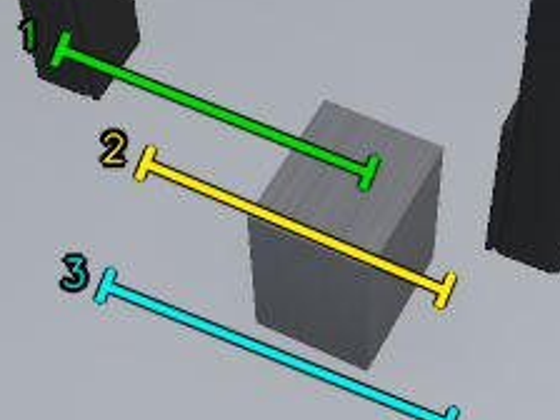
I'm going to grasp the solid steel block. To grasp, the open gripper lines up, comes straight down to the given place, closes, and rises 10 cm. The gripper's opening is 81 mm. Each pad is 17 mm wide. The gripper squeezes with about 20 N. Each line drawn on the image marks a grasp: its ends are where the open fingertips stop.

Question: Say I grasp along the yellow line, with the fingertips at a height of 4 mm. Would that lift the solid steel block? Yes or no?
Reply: Yes
